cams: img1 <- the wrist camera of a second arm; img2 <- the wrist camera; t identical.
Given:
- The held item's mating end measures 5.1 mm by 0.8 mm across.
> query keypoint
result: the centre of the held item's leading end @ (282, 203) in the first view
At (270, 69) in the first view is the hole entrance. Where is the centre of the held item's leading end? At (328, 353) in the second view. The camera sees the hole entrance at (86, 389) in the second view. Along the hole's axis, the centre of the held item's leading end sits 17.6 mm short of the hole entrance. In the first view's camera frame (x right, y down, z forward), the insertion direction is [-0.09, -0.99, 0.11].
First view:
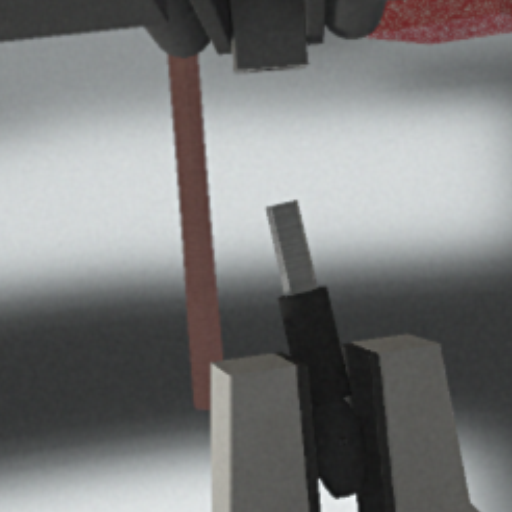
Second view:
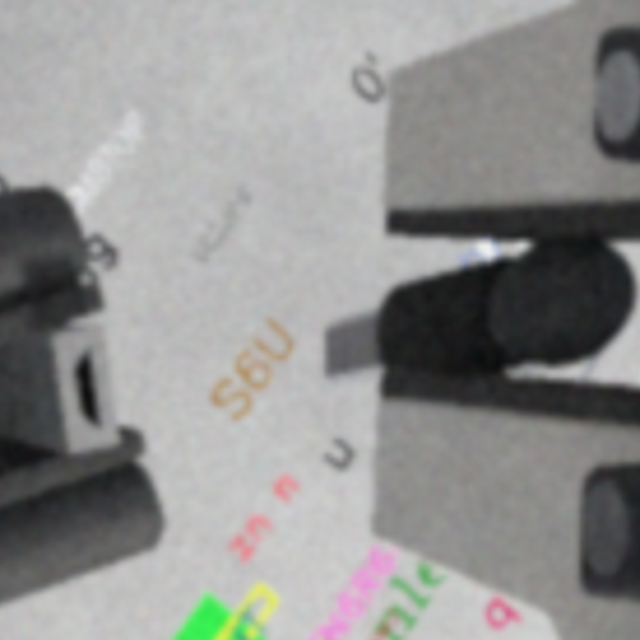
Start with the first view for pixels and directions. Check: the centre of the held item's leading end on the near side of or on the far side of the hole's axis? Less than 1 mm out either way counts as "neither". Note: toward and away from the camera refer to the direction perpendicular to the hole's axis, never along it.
far side
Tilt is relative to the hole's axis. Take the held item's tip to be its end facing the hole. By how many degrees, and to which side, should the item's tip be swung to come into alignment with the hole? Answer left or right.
7 degrees, right
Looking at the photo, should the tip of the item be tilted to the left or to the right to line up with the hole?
To the right.
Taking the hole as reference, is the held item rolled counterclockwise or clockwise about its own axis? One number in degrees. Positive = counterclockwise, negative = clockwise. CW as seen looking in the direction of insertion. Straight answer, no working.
-11
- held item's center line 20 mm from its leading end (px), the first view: (313, 342)
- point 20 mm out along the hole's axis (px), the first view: (285, 223)
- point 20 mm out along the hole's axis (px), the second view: (181, 403)
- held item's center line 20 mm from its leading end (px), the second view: (451, 326)
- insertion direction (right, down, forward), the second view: [-0.52, -0.01, 0.86]
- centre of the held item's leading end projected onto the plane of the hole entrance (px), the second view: (235, 346)
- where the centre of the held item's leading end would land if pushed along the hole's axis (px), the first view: (270, 81)
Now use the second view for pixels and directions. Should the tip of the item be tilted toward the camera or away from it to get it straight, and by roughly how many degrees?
Toward the camera, 2°
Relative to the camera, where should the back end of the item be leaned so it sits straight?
Away from the camera
